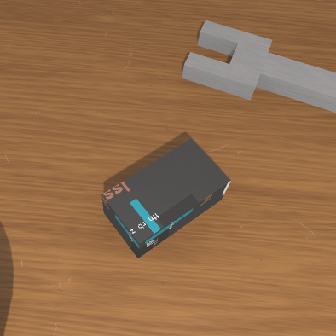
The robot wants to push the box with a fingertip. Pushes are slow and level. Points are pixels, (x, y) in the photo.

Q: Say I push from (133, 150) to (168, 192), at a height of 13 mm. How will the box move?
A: It slides, and turns clockwise by about 25° (seen from above).
